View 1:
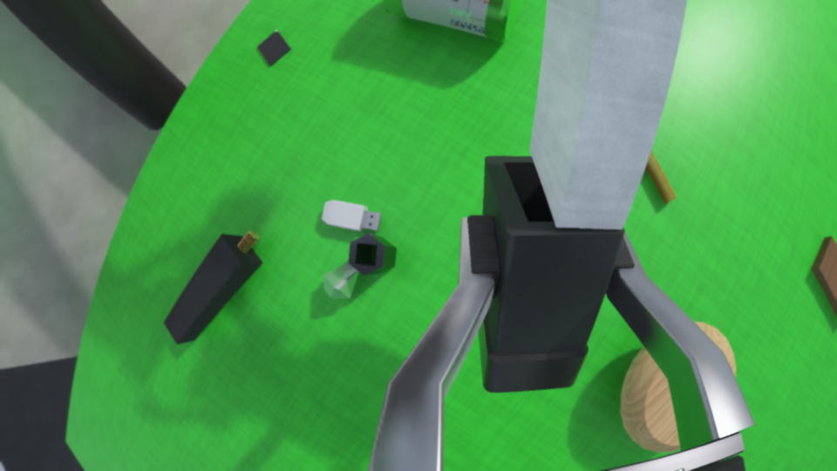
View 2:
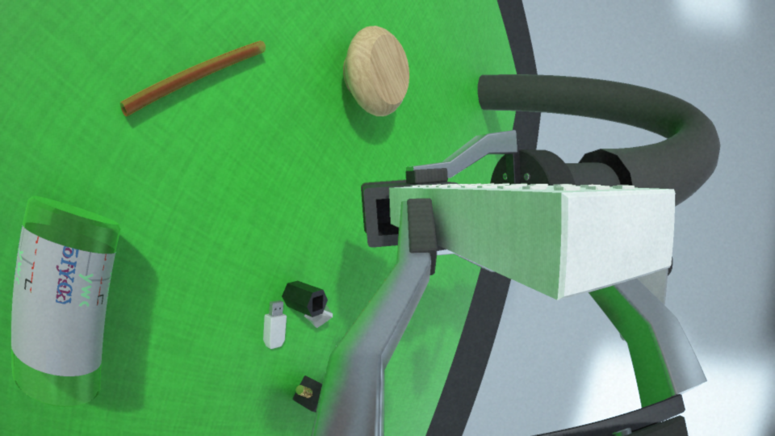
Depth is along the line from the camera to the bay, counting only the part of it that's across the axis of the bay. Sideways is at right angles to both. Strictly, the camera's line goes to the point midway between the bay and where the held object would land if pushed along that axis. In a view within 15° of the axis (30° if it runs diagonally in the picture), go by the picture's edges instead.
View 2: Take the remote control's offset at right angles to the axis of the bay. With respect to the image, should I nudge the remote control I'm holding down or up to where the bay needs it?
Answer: down
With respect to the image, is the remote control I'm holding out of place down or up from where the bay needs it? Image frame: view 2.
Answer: up
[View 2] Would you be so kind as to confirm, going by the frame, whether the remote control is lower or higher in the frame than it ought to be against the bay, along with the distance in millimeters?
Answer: Higher, 7 mm
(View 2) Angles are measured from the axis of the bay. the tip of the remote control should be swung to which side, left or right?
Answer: right
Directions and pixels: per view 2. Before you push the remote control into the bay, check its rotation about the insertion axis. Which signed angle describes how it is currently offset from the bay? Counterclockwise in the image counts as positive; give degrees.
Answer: -2°
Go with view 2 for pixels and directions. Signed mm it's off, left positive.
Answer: -6 mm
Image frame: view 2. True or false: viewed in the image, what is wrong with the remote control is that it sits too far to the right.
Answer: True
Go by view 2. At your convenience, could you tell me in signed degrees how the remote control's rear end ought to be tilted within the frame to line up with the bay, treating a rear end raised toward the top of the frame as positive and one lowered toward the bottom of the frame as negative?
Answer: -2°
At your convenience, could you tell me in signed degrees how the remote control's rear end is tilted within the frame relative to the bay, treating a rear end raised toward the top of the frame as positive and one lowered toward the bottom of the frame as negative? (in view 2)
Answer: +2°
